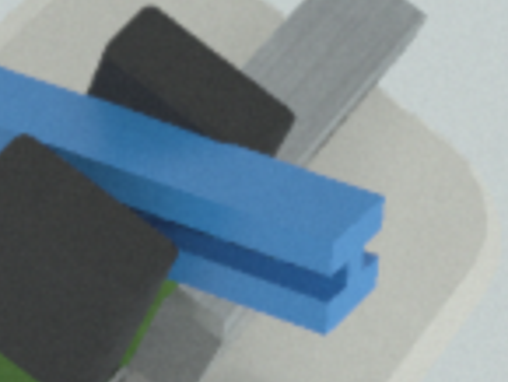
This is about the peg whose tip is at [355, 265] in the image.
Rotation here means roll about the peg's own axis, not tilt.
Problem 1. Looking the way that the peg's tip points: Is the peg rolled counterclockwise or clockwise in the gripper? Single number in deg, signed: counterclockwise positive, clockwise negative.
+16
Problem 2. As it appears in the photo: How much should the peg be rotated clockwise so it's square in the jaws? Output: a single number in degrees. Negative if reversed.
-16
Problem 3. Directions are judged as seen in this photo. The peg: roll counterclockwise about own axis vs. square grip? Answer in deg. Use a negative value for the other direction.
-16
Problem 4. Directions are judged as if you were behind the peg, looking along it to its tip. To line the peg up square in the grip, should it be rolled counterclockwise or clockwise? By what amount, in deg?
clockwise, 16°
